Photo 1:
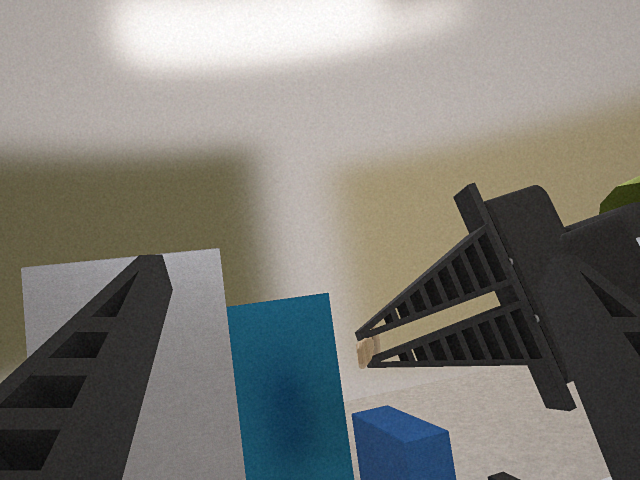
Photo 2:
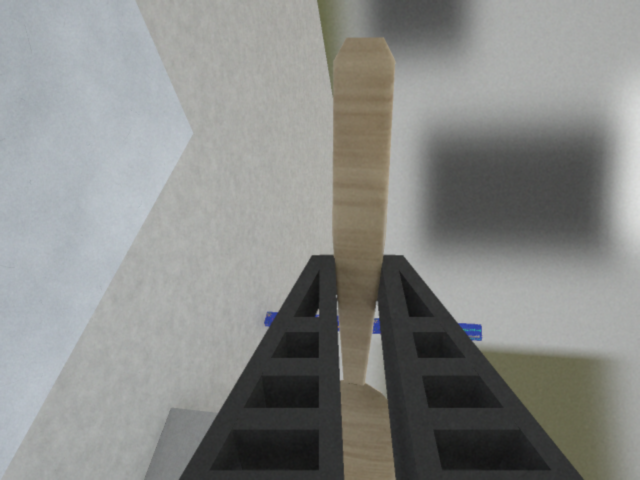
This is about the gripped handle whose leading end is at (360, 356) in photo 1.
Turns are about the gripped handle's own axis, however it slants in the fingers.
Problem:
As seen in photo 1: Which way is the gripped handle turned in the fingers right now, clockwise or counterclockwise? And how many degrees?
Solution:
clockwise, 13°
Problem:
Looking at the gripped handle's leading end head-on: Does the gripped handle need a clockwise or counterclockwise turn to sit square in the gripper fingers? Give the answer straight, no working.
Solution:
counterclockwise
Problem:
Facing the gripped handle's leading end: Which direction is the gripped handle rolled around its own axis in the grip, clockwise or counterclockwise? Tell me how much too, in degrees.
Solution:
clockwise, 13°
